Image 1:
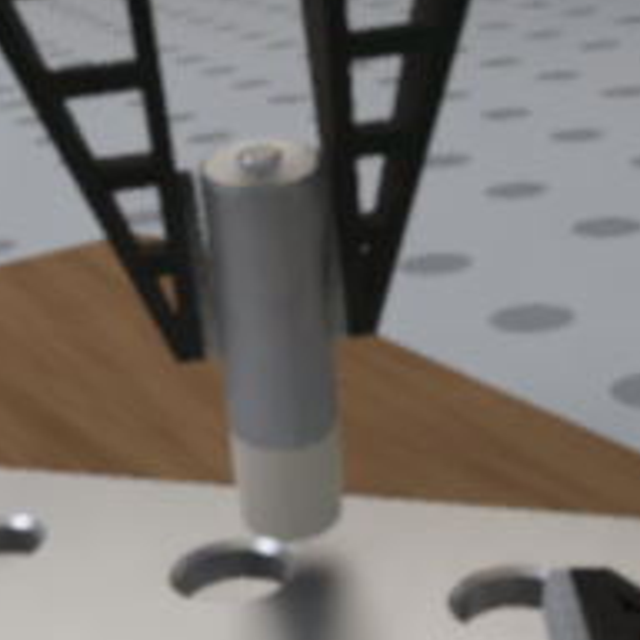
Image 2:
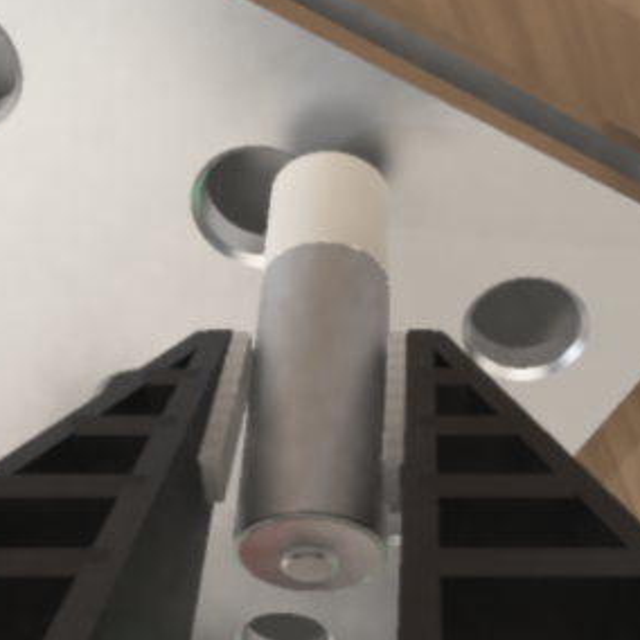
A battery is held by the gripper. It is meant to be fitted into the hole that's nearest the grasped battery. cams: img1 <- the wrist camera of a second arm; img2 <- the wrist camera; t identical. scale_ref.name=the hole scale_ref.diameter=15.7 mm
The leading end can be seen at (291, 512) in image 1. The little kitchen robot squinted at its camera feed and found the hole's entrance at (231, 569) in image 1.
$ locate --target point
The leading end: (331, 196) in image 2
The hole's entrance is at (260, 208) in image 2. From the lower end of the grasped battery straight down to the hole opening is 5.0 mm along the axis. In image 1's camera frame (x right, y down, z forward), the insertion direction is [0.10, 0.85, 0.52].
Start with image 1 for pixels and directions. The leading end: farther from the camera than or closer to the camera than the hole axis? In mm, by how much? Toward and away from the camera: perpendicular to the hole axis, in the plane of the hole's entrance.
Farther, 5.0 mm

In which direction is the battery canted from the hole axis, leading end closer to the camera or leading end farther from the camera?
Farther

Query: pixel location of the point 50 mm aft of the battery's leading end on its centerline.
(260, 162)

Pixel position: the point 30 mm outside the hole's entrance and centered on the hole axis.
(200, 363)

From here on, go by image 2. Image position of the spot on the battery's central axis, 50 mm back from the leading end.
(309, 557)

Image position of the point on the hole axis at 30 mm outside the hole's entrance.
(229, 353)

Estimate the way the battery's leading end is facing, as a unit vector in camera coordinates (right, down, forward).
[-0.01, -0.76, 0.65]

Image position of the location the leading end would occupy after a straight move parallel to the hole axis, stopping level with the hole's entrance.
(333, 176)

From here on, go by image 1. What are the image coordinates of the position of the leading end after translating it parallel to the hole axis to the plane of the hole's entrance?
(295, 543)

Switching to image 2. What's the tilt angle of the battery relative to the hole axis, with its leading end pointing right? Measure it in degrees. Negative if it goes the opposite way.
-3

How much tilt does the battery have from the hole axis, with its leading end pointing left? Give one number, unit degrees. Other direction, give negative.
+3
